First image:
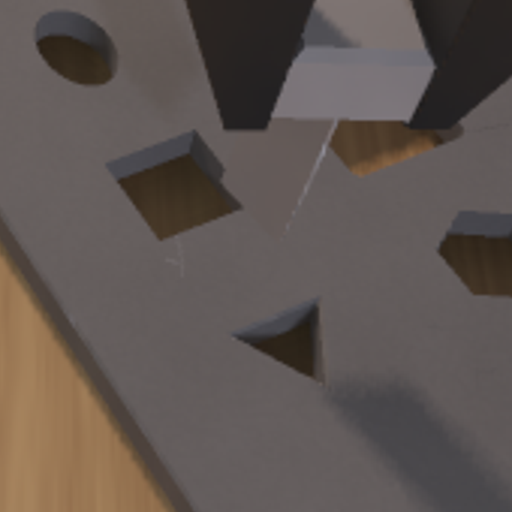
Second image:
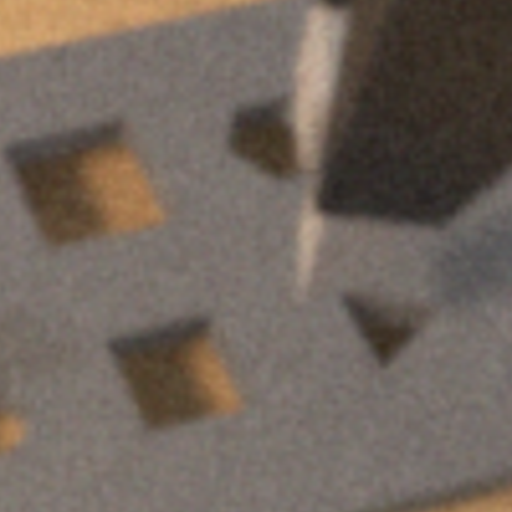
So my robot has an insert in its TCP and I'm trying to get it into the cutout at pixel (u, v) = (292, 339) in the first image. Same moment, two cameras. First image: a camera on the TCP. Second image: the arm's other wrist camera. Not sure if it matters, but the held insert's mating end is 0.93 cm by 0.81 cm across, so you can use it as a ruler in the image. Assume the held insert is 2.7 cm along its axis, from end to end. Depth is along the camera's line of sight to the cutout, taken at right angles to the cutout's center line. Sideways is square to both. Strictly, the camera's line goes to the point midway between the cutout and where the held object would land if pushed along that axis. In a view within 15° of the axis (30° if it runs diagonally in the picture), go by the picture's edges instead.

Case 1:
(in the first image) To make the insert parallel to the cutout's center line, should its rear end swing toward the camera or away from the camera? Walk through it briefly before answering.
If it were straight, the insert would be seen about 40° from end-on
It's seen about 43° from end-on
Its rear end leans 43 - 40 = 3° away from the camera, so its tip points toward the camera
Final answer: Toward
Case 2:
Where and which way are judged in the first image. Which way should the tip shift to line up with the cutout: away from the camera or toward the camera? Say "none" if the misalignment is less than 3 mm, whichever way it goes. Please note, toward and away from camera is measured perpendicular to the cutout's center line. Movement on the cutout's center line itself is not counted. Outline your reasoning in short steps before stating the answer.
The first image: tip at [269, 203], cutout at [292, 339]
The second image: tip at [327, 268], cutout at [386, 320]
Let g be the gap along the axis, d the offset away from the first image's camera, and s the offset to the right in the first image
s ≈ -7.0 mm
In the first image it looks 11.8 mm out along the axis: 0.59 g + 0.81 d + 0.03 s = 11.8
In the second image it looks -7.0 mm across the axis (right is positive): -0.99 d + 0.11 s = -7.0
Solving: g = 11.7 mm, d = 6.3 mm
Final answer: Toward
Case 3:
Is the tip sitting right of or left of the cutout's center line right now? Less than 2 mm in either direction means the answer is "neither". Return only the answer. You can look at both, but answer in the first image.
Left
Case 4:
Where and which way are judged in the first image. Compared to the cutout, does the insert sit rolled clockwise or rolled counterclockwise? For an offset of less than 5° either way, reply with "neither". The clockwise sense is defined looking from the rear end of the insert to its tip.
Clockwise
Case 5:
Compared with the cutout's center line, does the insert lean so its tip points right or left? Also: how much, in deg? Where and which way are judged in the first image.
Left, 2°
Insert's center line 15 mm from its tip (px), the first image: [312, 102]
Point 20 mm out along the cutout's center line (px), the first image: [341, 222]
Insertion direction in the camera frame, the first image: [0.00, 0.57, 0.82]
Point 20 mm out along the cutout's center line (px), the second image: [440, 195]
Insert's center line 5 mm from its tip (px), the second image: [337, 234]
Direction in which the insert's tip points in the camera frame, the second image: [0.02, 0.61, 0.79]
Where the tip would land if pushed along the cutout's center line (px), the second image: [301, 339]
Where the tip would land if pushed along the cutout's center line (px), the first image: [245, 271]
